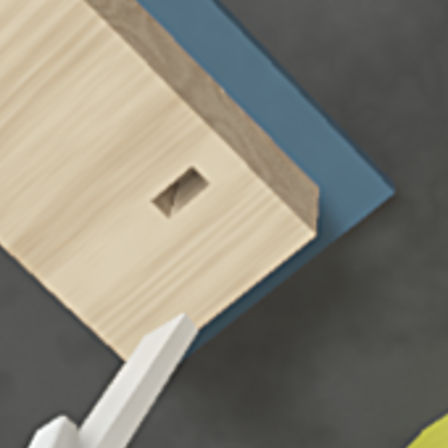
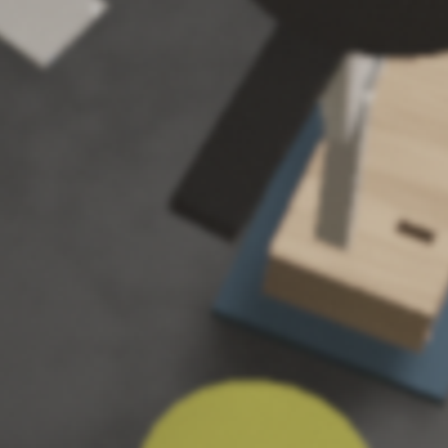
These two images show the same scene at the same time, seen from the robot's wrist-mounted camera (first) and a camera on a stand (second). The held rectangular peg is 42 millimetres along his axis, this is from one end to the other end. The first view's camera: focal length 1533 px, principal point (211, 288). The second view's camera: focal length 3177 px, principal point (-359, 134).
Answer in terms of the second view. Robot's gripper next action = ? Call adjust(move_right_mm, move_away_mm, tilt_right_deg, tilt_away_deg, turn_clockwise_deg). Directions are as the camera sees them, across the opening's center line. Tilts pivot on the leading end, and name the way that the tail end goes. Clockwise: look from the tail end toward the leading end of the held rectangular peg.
adjust(14.5, 10.4, 4, -10, -6)
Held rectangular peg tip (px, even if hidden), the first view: (172, 331)
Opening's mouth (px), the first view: (180, 192)
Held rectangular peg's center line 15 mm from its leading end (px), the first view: (138, 383)
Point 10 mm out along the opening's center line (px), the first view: (172, 225)
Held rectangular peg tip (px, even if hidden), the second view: (333, 242)
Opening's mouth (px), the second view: (415, 232)
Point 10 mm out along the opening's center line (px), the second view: (423, 204)
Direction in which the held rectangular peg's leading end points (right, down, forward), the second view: [0.07, 0.69, 0.72]
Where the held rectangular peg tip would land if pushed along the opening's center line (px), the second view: (329, 257)
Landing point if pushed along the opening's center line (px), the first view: (176, 312)
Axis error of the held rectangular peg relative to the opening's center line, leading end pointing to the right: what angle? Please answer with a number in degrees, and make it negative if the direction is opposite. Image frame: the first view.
+10
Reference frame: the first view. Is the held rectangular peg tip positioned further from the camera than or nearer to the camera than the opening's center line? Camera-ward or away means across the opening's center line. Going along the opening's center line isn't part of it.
Further
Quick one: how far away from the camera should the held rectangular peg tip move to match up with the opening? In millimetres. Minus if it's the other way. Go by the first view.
-17.5
